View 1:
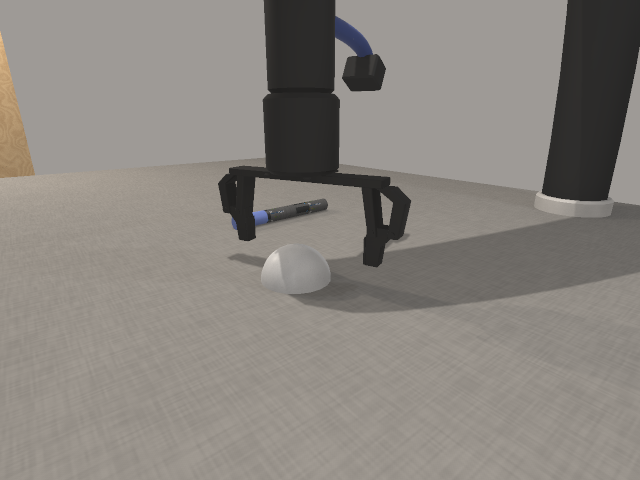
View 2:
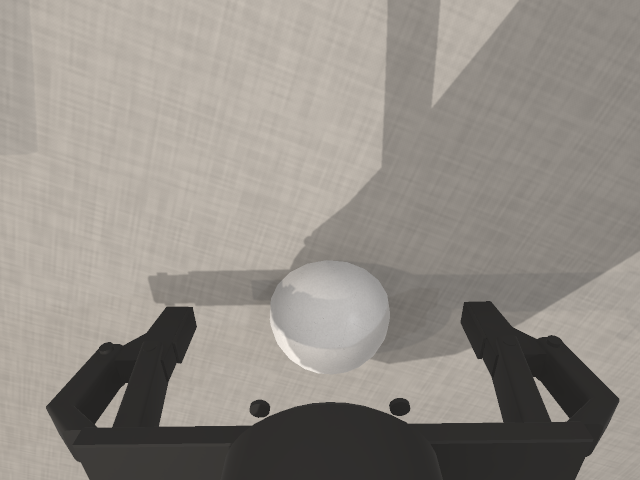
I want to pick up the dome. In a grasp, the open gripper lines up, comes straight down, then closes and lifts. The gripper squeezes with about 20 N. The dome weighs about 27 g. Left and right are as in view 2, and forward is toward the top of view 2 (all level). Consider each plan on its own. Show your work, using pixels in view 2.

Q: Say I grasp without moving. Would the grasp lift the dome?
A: Open fingertips: (195, 316) and (461, 312)
Their height above the table: 20 mm
Way in: clear.
The fingers overlap it by 7 mm from their tips.
They meet a corner or a slope.
That's too steep for friction to hold.
Answer: No

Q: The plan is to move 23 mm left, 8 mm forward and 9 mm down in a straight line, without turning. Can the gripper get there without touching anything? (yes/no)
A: Path of the gripper's tip: (327, 314) to (273, 284)
Height above the table: 20 mm to 10 mm
Nothing is in the way.
Answer: yes
